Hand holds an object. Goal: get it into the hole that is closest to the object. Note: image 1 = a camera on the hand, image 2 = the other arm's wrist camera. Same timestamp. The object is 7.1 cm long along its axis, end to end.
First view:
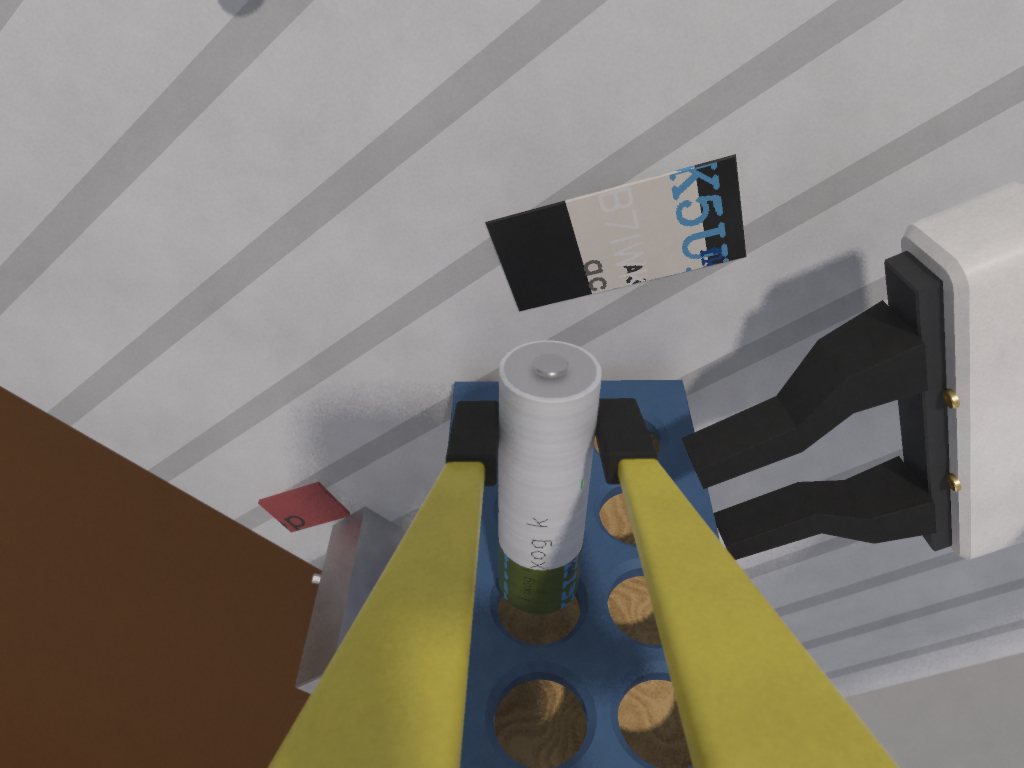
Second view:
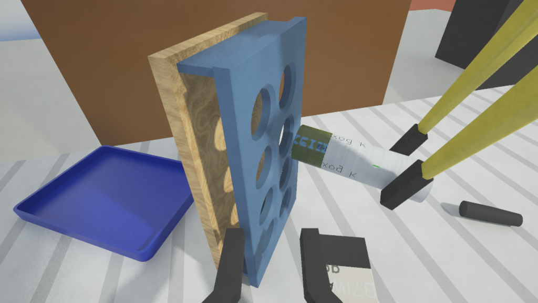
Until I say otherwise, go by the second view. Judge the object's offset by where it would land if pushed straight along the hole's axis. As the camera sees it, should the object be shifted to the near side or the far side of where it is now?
the near side
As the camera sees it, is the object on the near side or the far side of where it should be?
the far side
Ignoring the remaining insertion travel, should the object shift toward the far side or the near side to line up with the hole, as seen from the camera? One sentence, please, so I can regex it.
It should shift toward the near side.
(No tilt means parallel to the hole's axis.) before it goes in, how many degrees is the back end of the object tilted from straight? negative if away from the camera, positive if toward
-1.7°
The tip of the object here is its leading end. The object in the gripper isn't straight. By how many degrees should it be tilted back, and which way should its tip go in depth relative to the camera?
1.7°, tip away from the camera
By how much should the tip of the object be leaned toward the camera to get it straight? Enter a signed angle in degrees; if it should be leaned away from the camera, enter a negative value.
-1.7°
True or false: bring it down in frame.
False
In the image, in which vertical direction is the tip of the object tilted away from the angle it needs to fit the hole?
Up
